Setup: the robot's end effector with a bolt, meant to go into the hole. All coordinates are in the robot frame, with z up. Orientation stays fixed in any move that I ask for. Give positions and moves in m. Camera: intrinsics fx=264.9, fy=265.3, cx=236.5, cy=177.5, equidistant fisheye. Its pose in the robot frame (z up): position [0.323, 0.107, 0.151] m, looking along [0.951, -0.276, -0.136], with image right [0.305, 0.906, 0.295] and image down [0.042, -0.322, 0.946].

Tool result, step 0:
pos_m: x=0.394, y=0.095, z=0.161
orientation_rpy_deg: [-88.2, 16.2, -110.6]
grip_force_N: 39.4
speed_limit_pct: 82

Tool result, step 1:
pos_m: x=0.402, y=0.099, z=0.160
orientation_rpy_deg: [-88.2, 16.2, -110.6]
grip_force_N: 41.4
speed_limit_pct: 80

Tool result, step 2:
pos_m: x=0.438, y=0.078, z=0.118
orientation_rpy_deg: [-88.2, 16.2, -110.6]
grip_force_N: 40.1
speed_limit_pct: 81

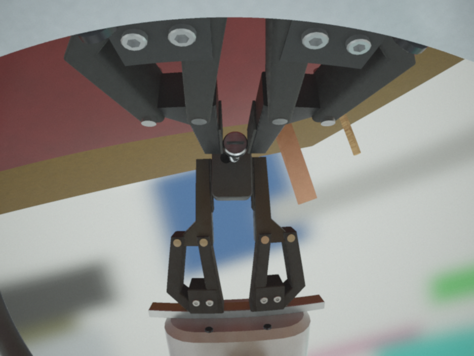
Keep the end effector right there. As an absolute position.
x=0.438, y=0.078, z=0.118
